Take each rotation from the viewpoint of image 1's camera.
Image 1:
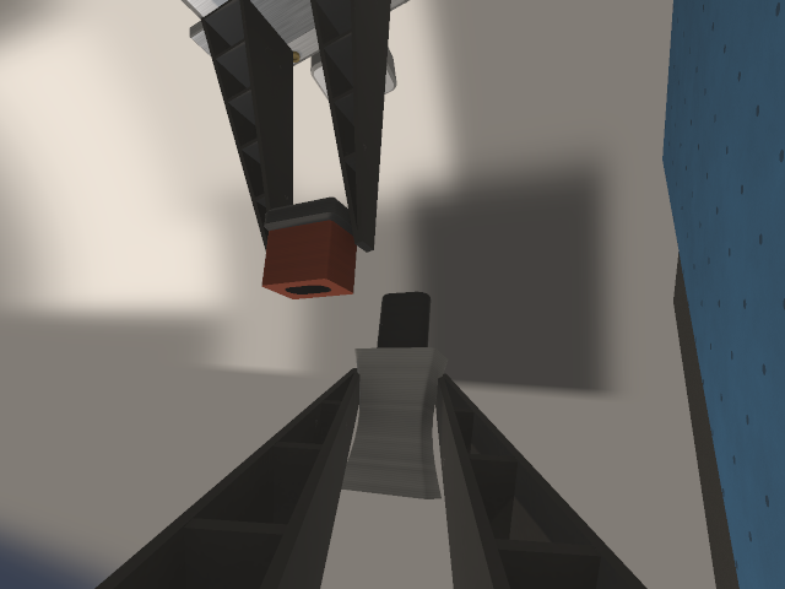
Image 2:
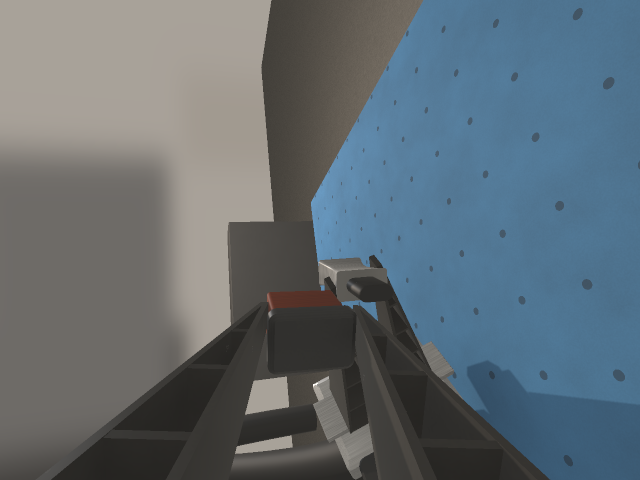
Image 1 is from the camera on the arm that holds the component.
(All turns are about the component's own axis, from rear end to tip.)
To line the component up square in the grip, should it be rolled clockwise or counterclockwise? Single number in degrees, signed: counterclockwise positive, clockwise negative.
-22
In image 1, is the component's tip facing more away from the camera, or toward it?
away
